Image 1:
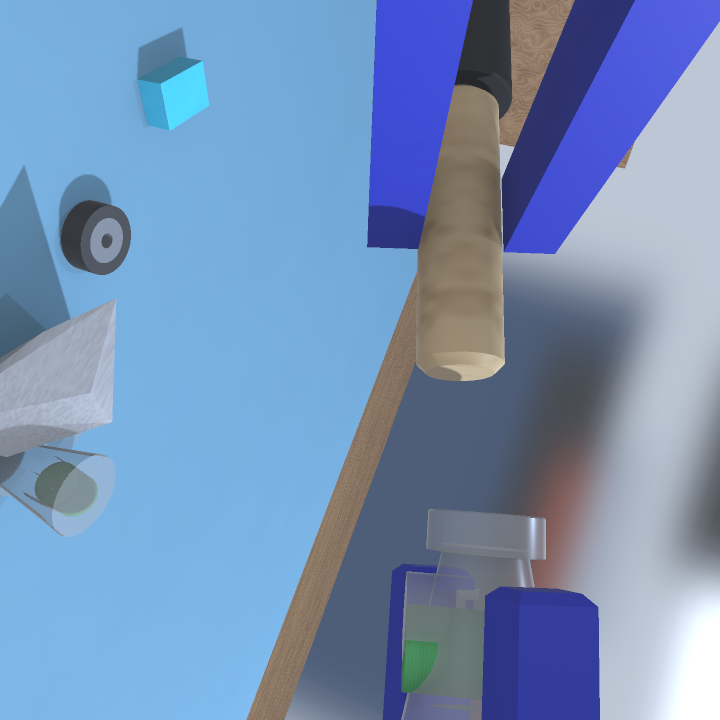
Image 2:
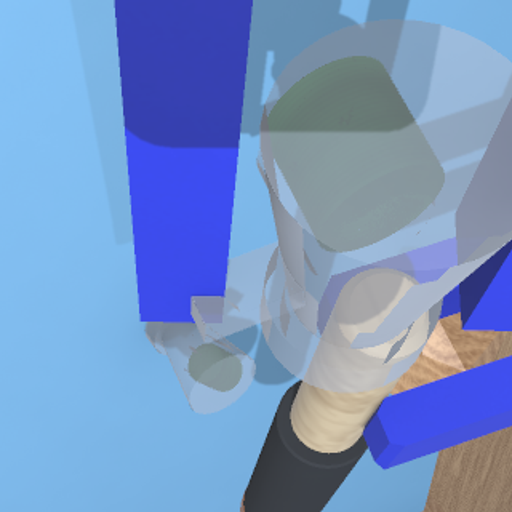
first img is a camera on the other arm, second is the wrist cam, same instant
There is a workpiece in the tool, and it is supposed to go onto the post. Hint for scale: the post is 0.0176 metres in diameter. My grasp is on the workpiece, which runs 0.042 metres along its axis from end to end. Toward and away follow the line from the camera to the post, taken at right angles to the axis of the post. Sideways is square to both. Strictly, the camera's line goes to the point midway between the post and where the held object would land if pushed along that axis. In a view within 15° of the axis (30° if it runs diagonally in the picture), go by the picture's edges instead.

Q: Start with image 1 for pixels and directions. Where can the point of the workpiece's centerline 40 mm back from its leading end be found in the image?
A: [480, 718]

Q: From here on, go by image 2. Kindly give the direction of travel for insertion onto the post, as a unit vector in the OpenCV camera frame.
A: [-0.03, 0.26, 0.97]

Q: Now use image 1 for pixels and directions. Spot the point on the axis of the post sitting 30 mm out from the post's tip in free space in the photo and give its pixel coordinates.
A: [460, 528]

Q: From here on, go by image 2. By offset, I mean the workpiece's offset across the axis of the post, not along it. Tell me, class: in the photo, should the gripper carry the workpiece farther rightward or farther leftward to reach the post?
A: It should carry it farther rightward.

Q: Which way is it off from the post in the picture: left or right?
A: Left

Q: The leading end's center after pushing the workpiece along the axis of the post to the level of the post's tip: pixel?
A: [314, 379]

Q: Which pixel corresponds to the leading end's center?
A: [344, 315]

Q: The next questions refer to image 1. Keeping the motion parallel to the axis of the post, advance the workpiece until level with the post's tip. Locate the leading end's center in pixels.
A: [484, 392]

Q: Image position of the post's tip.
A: [459, 373]

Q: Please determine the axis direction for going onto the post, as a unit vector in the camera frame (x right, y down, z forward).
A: [0.04, -0.97, 0.26]

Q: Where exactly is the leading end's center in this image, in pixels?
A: [486, 513]

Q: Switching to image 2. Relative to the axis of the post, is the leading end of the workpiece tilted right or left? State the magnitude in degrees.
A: Right, 2 degrees

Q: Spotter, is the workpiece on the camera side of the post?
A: Yes

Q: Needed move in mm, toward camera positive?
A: -18.3 mm

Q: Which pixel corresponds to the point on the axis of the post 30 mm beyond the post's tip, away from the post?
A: [435, 221]

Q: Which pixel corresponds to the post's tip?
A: [387, 307]

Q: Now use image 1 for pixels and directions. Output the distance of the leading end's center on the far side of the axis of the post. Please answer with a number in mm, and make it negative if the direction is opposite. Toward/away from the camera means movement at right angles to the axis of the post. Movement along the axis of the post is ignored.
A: 18.5
